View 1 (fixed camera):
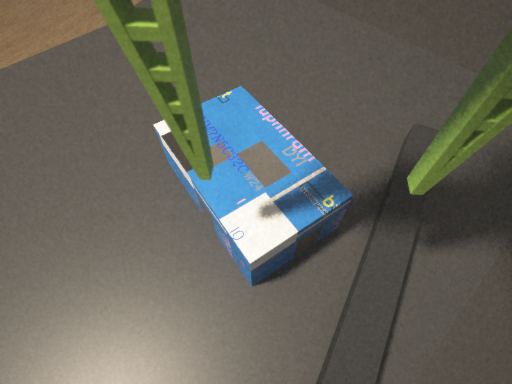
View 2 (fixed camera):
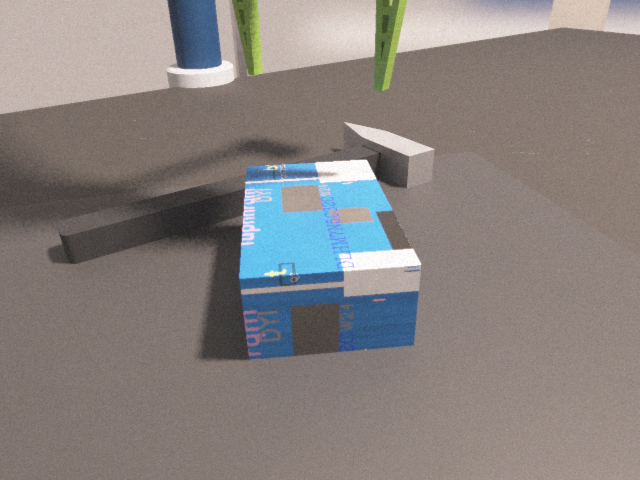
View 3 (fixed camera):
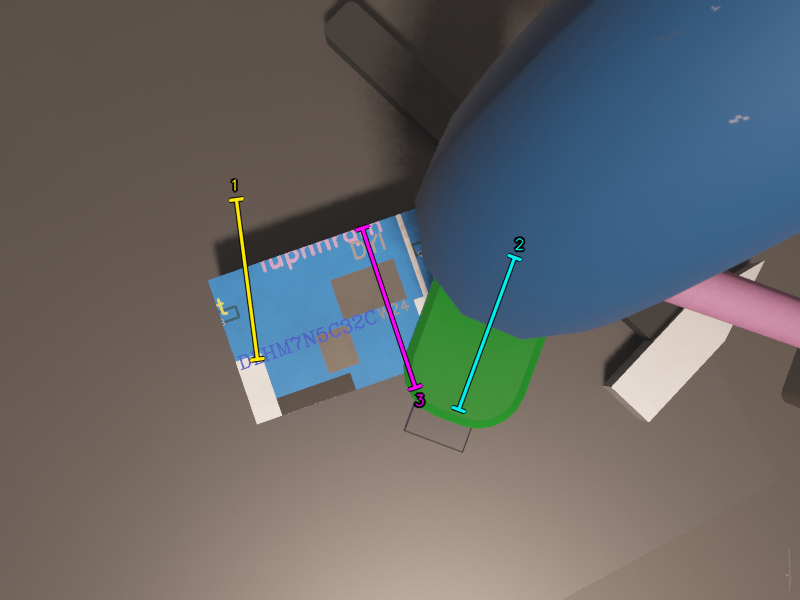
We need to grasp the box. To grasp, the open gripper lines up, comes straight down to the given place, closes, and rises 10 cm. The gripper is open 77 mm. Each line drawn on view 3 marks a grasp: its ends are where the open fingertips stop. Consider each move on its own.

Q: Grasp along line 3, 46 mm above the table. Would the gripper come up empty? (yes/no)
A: yes

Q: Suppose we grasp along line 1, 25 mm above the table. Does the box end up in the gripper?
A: No

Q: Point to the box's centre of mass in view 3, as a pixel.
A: (353, 312)
